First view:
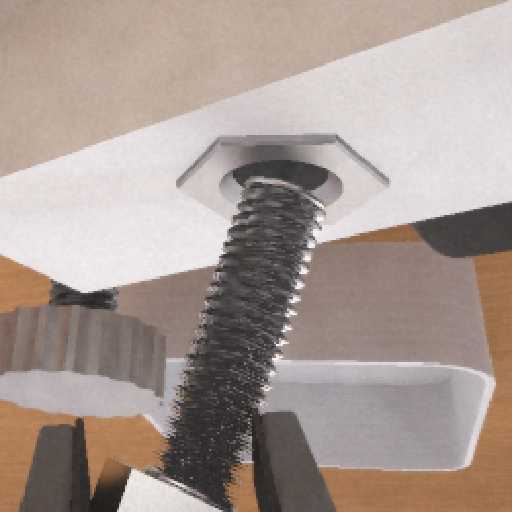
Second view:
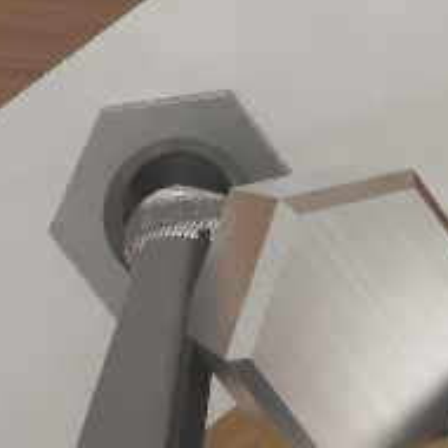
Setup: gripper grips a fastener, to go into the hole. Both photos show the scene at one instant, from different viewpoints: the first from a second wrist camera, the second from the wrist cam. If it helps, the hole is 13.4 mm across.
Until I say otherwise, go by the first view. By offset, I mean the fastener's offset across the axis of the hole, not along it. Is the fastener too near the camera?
Yes

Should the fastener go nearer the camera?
No

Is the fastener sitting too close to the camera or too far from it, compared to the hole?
Too close

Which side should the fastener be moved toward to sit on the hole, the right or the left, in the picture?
left

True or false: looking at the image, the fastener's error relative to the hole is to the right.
True

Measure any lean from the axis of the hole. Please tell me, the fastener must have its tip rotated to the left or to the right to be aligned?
To the left.

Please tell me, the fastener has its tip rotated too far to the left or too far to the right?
Too far to the right.

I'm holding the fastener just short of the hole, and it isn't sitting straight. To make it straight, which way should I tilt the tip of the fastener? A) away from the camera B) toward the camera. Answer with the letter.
A
